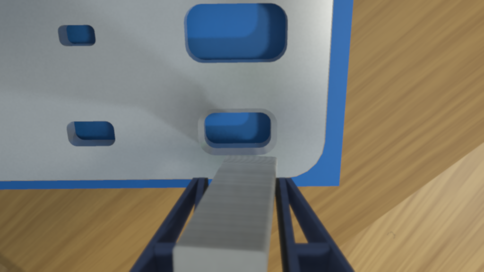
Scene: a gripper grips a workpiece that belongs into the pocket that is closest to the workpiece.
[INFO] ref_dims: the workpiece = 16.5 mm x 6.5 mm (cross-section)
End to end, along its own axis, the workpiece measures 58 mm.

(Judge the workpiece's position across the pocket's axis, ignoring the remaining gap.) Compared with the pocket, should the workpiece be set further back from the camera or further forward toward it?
Further forward

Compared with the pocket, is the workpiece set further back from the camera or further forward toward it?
Further back

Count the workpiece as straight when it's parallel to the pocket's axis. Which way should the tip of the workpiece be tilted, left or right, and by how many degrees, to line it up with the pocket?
Left, 7 degrees

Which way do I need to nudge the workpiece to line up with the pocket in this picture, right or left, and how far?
Left, 4.2 mm

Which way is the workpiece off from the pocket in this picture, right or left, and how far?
Right, 4.2 mm

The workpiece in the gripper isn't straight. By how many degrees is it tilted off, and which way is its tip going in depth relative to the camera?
6°, tip away from the camera

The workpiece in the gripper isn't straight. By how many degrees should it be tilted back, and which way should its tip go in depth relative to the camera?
6°, tip toward the camera

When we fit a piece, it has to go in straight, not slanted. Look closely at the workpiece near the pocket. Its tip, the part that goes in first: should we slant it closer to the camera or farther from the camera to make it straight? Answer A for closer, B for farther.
A
